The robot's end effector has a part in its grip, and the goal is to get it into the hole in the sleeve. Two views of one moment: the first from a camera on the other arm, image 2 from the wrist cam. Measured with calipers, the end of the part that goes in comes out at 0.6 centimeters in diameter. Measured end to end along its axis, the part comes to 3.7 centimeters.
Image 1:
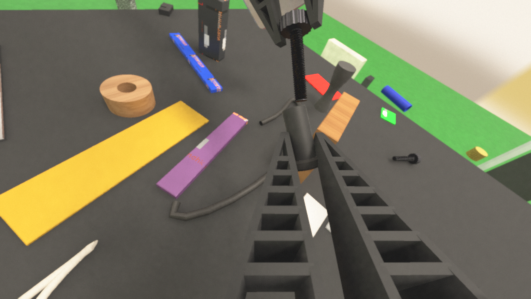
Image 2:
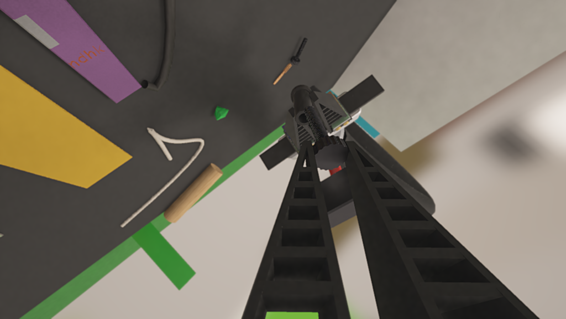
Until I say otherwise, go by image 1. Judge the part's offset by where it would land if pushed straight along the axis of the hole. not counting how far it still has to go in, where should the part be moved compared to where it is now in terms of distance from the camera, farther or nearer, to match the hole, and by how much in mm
nearer, 5.8 mm

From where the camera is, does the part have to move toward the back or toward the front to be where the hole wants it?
front

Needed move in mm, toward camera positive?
5.8 mm

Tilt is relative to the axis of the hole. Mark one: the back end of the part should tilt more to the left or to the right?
left

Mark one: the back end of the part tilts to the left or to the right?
right

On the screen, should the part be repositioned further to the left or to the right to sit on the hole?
It should be repositioned further to the left.

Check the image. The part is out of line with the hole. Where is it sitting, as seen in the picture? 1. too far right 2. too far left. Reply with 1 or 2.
1
